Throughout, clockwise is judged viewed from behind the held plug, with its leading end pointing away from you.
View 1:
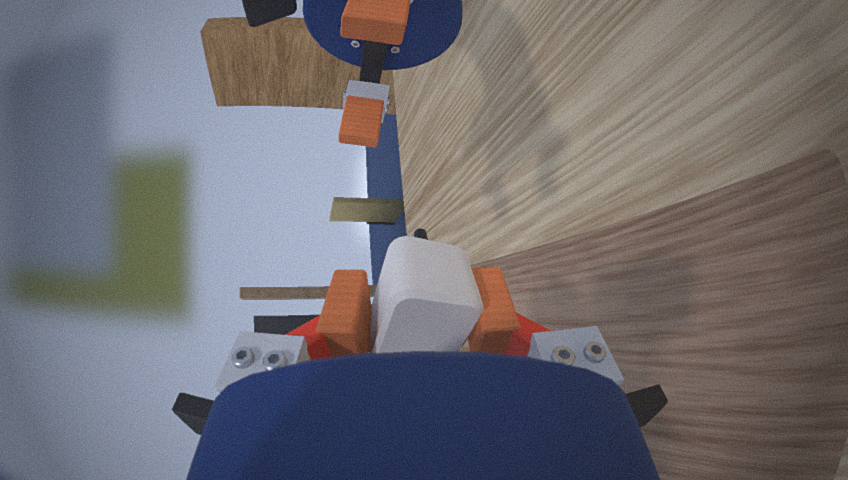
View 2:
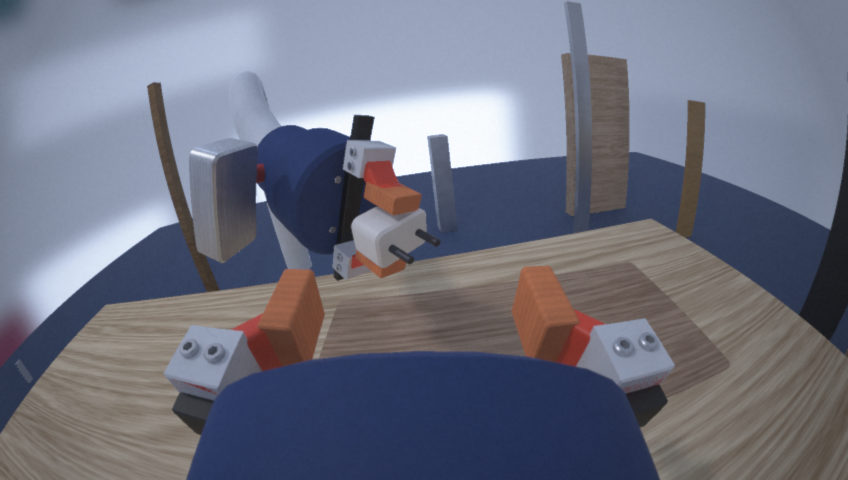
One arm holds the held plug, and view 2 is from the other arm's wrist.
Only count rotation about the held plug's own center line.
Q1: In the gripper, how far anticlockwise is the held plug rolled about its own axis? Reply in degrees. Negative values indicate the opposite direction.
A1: -17
